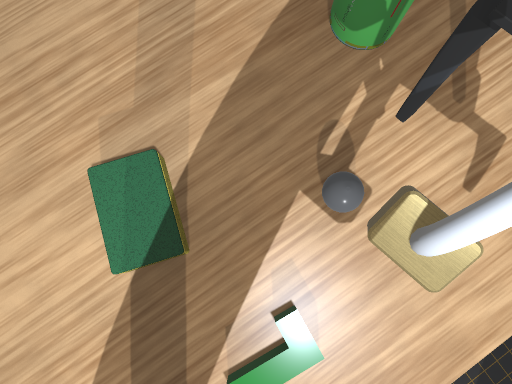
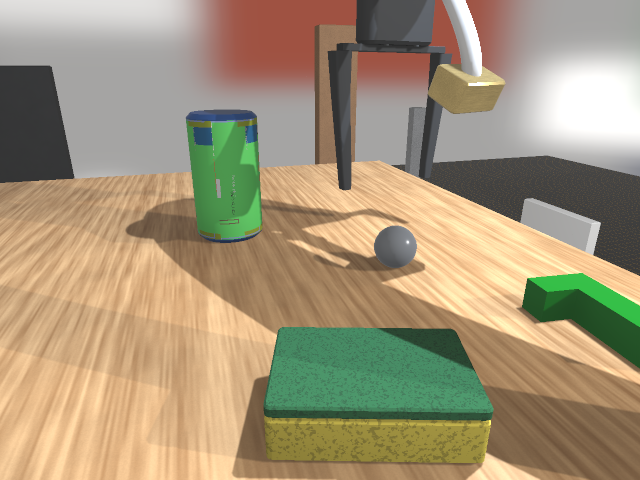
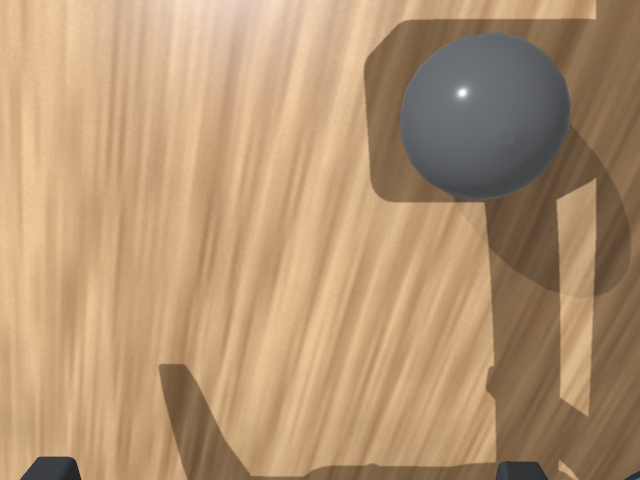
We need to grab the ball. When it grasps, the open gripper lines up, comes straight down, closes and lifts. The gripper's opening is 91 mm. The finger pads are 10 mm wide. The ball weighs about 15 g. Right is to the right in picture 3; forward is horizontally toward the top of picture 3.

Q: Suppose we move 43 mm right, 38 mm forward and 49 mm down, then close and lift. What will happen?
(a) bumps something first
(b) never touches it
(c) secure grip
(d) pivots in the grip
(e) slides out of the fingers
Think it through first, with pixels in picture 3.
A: Open fingertips: (288, 229) and (622, 229)
Their height above the table: 5 mm
Way in: clear.
Between the pads: nothing. They close 9 mm to the side of it.
Answer: b

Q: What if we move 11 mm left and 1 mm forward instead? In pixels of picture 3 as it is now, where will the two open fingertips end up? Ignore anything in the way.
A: (27, 467) and (443, 471)

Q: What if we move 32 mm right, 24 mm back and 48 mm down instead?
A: (258, 406) and (540, 408)
